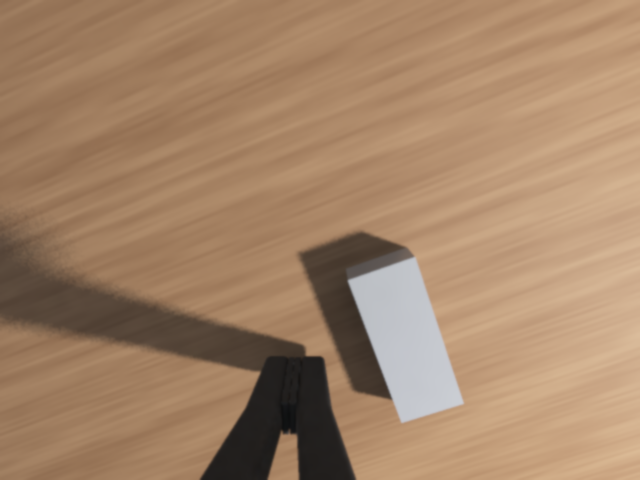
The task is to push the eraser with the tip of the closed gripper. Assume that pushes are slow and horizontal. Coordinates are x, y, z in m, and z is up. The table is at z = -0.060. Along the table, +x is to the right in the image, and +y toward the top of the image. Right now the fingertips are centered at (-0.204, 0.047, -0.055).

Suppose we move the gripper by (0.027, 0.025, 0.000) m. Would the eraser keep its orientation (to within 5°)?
No.
